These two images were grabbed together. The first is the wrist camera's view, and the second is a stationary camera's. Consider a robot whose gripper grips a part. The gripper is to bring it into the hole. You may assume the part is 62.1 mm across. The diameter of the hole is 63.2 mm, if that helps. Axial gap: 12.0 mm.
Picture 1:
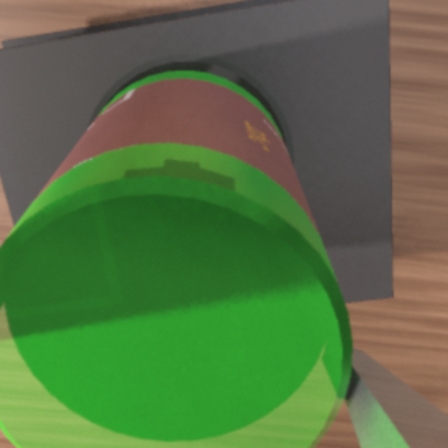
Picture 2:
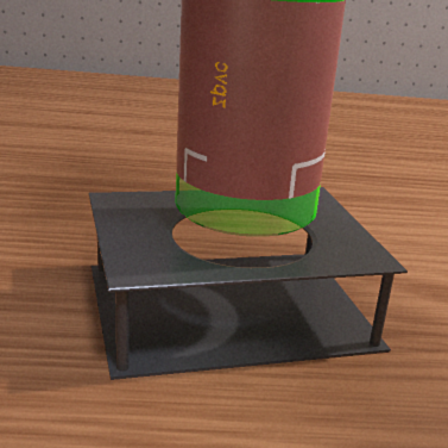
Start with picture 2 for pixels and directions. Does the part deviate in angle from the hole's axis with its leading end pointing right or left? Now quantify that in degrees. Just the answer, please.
0 degrees
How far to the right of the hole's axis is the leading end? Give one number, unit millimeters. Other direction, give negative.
0.4
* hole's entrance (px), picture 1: [187, 167]
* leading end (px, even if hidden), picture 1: [185, 178]
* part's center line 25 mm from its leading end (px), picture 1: [181, 204]
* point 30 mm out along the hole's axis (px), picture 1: [184, 196]
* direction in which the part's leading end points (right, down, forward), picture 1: [0.03, -0.48, 0.88]
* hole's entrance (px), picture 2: [242, 233]
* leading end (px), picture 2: [245, 208]
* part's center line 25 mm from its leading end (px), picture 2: [250, 153]
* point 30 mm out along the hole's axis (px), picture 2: [248, 169]
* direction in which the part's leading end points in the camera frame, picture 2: [-0.08, 0.88, 0.48]
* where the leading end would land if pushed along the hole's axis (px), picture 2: [243, 233]
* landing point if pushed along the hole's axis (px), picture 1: [186, 168]
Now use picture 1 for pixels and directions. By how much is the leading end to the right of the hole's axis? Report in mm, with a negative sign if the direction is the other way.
-0.4
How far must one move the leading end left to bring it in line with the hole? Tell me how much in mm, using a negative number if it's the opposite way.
-0.4
